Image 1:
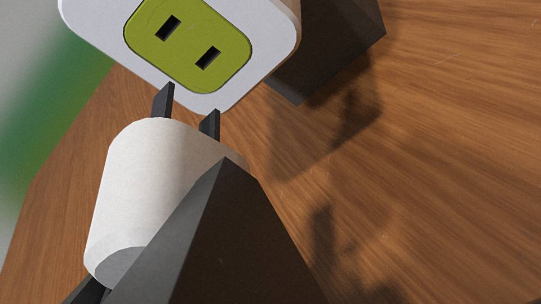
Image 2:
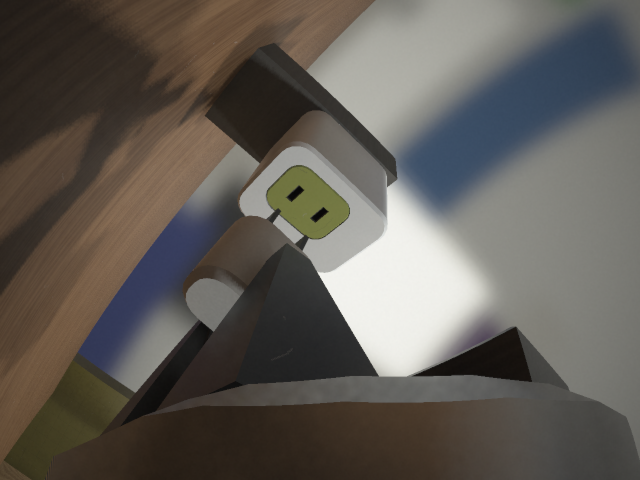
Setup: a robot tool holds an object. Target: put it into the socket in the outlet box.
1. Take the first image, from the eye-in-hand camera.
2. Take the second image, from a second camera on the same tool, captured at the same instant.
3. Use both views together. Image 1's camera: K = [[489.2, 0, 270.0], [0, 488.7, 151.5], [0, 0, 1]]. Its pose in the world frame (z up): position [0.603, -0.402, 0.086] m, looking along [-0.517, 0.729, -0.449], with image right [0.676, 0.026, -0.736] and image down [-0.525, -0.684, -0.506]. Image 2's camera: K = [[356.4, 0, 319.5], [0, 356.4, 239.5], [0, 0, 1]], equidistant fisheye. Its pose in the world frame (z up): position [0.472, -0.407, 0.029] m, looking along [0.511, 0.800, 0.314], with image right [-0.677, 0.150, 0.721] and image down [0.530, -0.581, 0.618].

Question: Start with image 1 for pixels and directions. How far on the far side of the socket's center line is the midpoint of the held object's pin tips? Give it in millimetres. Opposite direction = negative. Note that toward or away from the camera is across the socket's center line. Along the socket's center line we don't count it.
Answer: 2.1
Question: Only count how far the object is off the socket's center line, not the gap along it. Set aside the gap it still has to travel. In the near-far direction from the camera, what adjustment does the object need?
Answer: Move it nearer the camera.
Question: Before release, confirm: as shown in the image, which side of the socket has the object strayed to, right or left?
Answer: Right
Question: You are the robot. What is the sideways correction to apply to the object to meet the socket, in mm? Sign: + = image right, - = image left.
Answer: -3.5 mm
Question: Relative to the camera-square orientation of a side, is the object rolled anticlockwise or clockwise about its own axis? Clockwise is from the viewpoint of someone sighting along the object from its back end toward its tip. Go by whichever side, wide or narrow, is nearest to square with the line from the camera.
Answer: clockwise
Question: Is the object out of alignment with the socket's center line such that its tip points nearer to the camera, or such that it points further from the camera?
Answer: nearer
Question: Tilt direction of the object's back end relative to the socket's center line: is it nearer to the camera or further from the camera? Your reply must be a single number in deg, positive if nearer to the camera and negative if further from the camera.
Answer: -3
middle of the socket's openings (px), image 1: (188, 43)
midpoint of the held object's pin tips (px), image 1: (187, 103)
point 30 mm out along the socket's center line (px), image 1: (167, 116)
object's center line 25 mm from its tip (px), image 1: (179, 188)
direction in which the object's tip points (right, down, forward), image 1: [-0.05, -0.74, 0.67]
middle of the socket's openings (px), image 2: (307, 204)
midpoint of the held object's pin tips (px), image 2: (287, 227)
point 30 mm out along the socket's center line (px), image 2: (290, 251)
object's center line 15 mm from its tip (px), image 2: (273, 251)
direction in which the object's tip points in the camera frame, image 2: [0.22, -0.51, 0.83]
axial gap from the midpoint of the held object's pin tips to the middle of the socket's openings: 21.2 mm
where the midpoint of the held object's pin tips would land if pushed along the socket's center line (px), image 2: (300, 196)
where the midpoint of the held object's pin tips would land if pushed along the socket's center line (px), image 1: (199, 54)
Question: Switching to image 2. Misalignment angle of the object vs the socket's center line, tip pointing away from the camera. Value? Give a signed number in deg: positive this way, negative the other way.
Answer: 3
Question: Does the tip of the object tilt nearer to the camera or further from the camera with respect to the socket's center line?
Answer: further
